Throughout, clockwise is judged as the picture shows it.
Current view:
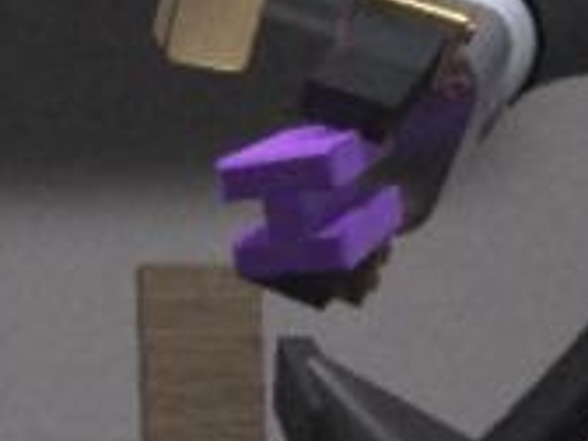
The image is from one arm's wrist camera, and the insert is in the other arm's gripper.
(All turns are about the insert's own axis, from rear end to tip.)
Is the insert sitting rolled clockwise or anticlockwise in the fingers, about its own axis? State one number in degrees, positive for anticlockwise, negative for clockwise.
+28.4

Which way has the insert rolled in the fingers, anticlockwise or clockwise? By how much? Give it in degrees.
Anticlockwise, 28.4°
